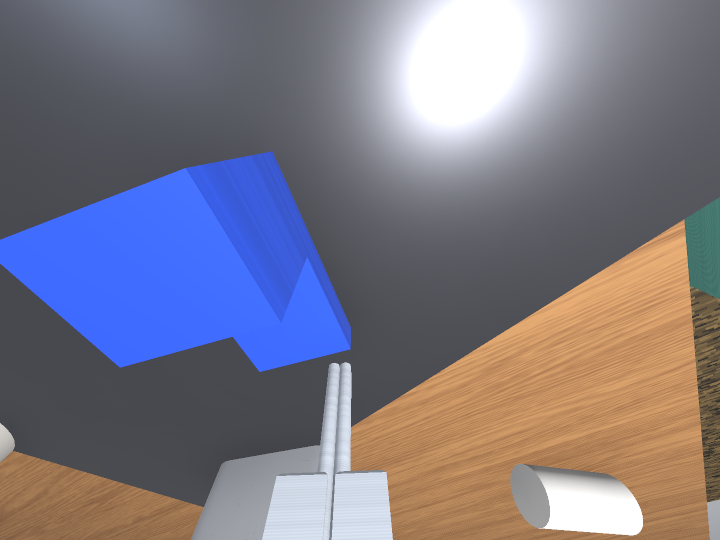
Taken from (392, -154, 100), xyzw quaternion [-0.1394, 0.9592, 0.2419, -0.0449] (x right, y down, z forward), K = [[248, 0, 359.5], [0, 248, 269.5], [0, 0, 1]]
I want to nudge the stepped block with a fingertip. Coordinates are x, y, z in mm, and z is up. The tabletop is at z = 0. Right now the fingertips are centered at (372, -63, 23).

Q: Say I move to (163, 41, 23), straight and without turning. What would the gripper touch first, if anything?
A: The rod
